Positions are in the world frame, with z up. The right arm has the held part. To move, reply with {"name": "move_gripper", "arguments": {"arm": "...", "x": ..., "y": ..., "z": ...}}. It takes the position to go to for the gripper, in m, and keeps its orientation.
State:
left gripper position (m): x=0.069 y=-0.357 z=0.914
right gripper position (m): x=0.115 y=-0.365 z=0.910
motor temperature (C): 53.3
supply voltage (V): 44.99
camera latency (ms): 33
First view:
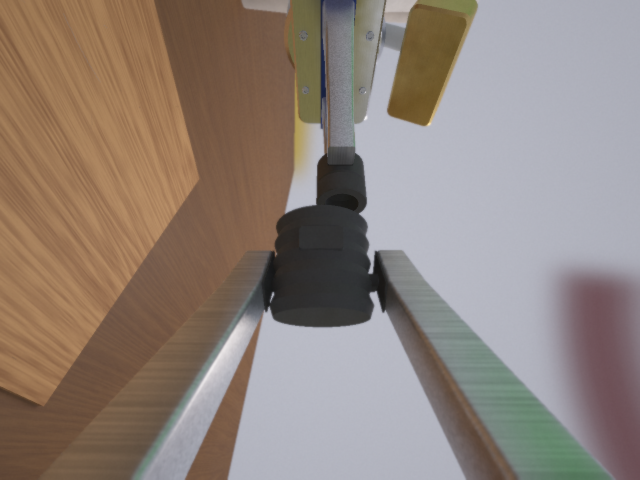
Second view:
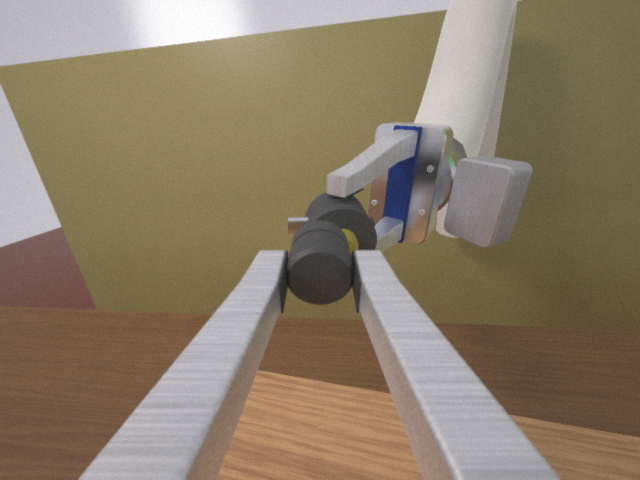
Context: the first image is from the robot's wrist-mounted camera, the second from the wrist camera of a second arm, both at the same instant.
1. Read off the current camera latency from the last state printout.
33 ms

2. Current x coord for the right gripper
0.115 m
